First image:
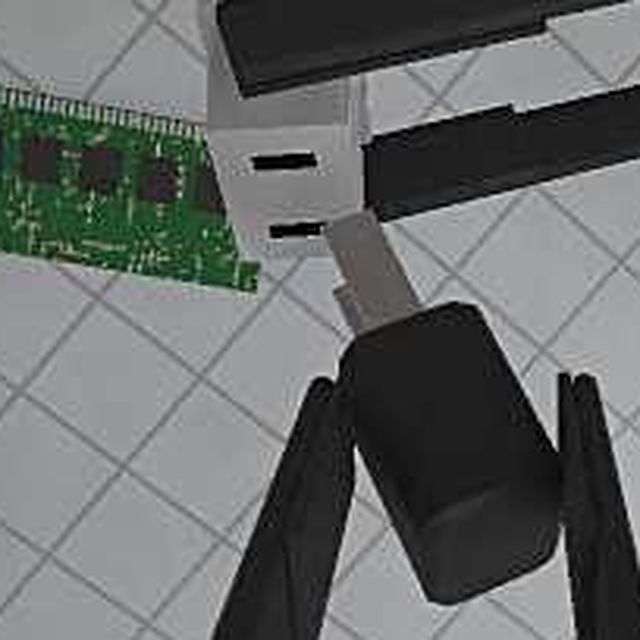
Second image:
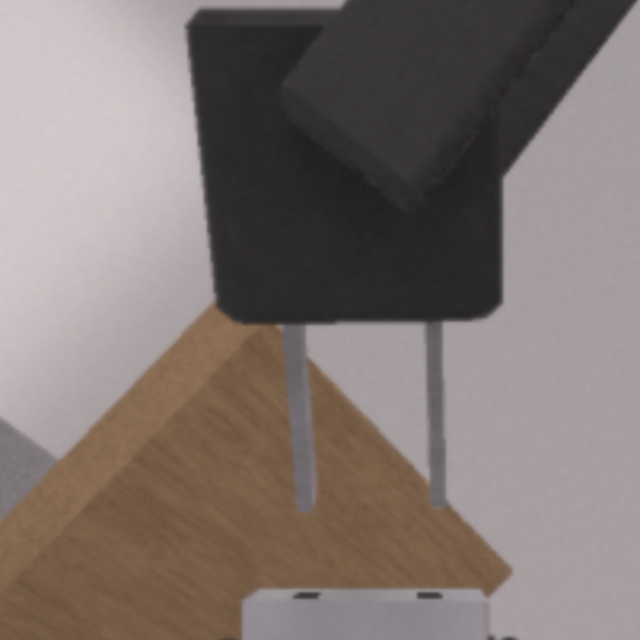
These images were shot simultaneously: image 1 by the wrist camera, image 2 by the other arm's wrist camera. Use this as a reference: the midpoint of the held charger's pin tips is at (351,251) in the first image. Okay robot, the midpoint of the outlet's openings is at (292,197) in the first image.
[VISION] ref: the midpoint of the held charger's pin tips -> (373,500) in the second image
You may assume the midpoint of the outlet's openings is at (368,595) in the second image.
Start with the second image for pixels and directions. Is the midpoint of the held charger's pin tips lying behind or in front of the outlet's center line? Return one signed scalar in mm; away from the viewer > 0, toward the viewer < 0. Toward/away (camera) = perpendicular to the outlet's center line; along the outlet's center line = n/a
-7
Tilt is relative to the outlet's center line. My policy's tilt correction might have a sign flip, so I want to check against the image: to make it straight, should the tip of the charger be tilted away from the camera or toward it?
The tip should be tilted toward the camera.
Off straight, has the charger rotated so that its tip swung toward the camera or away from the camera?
Away from the camera
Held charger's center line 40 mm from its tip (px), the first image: (489,529)
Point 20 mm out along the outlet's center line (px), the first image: (295,329)
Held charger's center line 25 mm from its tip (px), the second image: (358,231)
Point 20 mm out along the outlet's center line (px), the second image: (365,399)
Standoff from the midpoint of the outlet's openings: 10 mm
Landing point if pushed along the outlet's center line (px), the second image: (374,601)
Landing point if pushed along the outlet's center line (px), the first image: (347,189)
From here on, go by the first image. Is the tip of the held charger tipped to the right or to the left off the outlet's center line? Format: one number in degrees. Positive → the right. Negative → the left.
-19
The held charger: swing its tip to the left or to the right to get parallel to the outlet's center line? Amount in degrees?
Right, 19°
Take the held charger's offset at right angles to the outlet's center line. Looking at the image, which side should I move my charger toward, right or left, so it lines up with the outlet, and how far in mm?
Left, 7 mm
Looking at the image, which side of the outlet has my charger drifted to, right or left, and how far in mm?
Right, 7 mm
